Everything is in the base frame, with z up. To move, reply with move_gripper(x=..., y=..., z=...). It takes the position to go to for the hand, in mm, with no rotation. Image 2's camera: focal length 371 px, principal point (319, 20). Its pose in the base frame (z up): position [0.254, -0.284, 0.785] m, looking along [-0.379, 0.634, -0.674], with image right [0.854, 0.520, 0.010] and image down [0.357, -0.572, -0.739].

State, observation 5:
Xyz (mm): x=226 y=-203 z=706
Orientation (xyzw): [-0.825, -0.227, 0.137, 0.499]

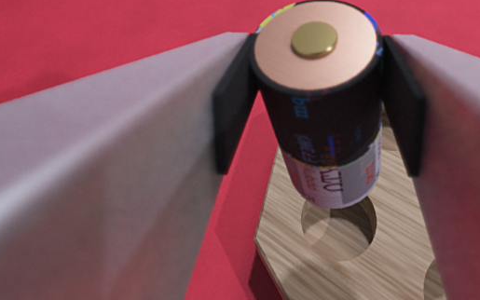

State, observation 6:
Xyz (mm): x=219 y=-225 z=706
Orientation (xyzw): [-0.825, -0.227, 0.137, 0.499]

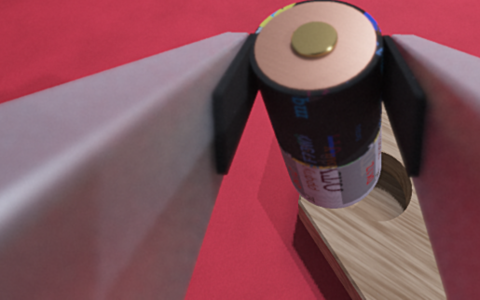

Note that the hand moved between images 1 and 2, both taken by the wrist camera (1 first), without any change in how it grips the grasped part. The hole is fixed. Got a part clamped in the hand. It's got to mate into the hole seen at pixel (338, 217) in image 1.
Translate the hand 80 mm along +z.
move_gripper(x=219, y=-225, z=786)
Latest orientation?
[-0.825, -0.227, 0.137, 0.499]
